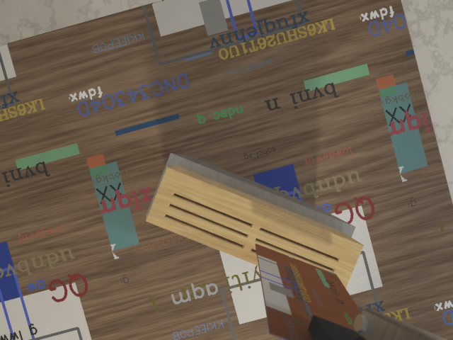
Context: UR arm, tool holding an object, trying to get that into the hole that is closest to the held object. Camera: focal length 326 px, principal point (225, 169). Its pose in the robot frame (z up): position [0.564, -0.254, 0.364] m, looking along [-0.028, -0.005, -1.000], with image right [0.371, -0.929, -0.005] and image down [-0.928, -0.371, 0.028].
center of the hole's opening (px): (294, 254)
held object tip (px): (295, 259)
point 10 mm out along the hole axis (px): (298, 259)
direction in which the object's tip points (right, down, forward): [0.03, -0.15, 0.99]
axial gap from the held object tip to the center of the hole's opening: 9.3 mm
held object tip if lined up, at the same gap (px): (297, 259)
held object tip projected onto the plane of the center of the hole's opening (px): (292, 254)
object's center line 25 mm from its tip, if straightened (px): (305, 273)
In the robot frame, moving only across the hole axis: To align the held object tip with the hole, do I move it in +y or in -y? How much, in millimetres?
1.3 mm -y
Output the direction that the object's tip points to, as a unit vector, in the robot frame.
[0.12, 0.02, -0.99]
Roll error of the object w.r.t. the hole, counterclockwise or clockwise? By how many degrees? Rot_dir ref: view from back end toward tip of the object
1° counterclockwise
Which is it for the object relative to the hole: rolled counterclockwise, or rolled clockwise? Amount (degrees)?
1° counterclockwise
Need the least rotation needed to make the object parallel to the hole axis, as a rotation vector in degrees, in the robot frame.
[-1, 7, 0]
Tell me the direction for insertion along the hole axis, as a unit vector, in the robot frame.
[0.00, 0.00, -1.00]
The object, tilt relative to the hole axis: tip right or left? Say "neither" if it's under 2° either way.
neither
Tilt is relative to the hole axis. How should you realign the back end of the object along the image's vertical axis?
Tilt it up
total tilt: 7°
